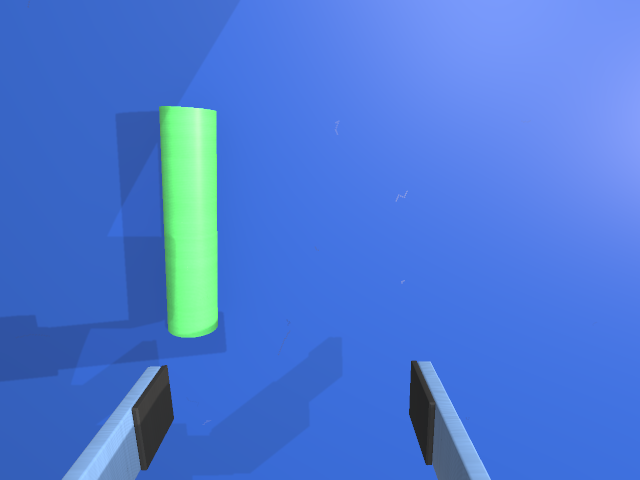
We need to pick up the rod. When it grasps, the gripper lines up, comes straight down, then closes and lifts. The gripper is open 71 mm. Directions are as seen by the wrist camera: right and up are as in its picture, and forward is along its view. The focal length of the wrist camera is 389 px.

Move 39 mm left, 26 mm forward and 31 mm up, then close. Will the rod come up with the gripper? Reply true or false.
false

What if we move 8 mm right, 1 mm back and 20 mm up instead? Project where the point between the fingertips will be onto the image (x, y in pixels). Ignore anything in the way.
(315, 324)

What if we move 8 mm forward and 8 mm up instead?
(292, 353)

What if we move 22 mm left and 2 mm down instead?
(216, 397)

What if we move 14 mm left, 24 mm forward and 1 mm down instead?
(257, 366)

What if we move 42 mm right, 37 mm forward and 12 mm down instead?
(403, 384)

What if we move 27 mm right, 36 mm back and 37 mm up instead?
(406, 276)

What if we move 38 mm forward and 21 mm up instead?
(297, 298)
